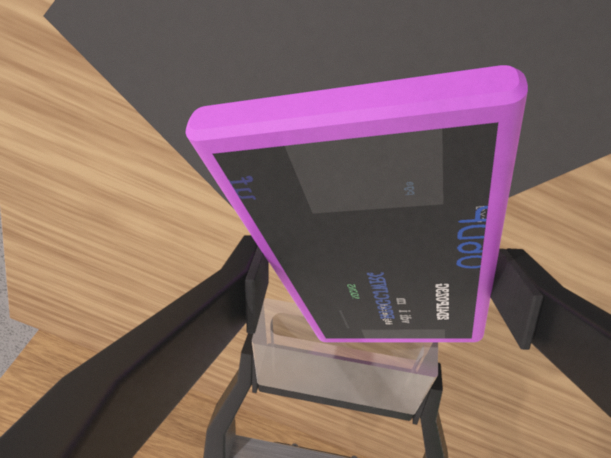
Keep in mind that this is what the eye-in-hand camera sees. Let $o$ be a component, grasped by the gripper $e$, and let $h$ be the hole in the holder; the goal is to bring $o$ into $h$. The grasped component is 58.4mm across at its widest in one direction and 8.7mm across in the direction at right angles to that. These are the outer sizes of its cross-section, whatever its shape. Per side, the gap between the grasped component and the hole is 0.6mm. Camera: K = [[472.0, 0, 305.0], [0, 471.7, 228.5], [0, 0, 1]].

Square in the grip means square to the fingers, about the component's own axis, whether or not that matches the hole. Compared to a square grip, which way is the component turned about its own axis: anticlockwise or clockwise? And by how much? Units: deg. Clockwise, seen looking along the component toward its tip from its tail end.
1° clockwise
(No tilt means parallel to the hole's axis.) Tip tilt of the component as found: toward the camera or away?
As found, the tip is tilted 12° away from the camera.
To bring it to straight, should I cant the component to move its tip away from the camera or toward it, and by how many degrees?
Tip toward the camera, 12°
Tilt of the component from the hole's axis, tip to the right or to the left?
Right
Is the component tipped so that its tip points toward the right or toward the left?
Its tip points toward the right.
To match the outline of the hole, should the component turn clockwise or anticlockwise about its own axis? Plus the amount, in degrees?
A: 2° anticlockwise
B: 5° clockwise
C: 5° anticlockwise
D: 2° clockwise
B
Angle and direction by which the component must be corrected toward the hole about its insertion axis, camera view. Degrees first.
5° clockwise
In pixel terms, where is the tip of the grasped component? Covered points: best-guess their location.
(397, 331)
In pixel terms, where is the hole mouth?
(346, 335)
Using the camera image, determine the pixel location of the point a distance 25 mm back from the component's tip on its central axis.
(390, 303)
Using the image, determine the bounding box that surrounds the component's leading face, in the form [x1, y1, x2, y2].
[322, 323, 479, 339]
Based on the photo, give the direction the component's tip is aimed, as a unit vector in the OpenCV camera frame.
[0.24, 0.53, 0.81]
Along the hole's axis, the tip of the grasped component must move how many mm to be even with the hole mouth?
12.8 mm
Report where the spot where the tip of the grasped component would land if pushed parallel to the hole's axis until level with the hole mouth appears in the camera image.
(391, 347)
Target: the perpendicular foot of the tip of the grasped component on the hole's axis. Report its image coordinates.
(349, 319)
